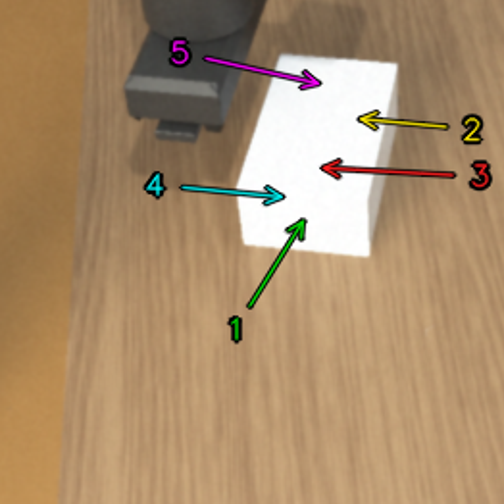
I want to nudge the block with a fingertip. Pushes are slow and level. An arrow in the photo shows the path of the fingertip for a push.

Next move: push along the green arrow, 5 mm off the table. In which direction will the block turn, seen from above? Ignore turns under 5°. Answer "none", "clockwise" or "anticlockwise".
none
